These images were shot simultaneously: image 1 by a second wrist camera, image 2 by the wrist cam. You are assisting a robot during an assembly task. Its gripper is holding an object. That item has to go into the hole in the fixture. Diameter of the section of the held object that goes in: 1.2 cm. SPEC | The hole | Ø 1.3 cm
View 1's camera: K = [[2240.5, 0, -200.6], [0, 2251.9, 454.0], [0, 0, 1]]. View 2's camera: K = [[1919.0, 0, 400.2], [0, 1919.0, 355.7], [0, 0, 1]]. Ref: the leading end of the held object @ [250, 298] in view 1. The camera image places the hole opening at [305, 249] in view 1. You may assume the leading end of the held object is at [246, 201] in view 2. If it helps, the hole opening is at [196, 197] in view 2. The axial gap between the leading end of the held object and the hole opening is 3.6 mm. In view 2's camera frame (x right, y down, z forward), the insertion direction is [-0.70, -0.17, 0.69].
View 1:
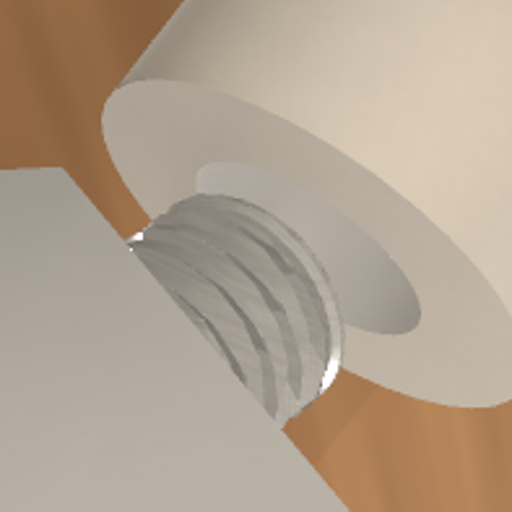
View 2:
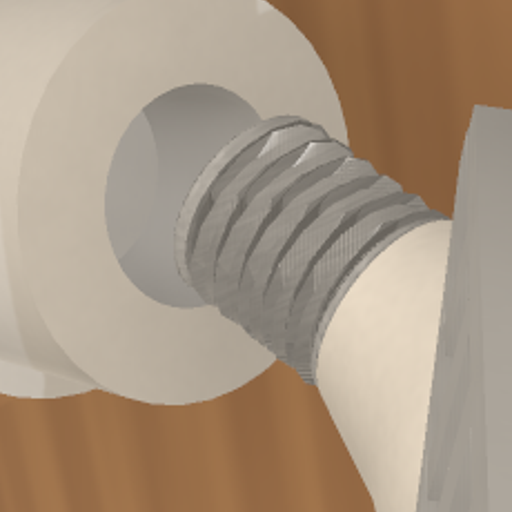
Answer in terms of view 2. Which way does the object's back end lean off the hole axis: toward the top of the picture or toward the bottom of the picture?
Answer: Down
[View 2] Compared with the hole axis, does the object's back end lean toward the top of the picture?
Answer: No
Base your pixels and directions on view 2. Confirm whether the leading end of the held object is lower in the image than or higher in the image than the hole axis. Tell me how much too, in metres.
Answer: 0.000 m
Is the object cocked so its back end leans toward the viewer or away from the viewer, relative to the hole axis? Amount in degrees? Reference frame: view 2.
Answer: Away, 13 degrees
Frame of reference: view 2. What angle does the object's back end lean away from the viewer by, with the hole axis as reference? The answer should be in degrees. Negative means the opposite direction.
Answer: +13
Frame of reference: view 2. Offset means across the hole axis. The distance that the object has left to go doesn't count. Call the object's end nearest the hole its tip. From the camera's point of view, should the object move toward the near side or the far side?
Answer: Toward the near side.
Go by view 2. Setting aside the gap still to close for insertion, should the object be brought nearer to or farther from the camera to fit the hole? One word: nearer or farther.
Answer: nearer
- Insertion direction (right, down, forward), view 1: [0.61, -0.78, 0.16]
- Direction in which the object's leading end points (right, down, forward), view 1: [0.72, -0.49, 0.49]
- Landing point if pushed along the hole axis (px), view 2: [206, 194]
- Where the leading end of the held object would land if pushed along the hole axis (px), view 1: [292, 242]
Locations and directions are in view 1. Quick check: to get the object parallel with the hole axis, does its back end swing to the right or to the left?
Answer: Right
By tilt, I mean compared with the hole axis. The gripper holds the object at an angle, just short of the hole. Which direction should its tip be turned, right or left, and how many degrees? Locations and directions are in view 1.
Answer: Left, 12 degrees
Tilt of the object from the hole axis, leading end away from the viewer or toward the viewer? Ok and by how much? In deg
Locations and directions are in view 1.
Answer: Away, 23 degrees
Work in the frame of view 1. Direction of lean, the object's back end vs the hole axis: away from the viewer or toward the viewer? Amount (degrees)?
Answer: Toward, 23 degrees
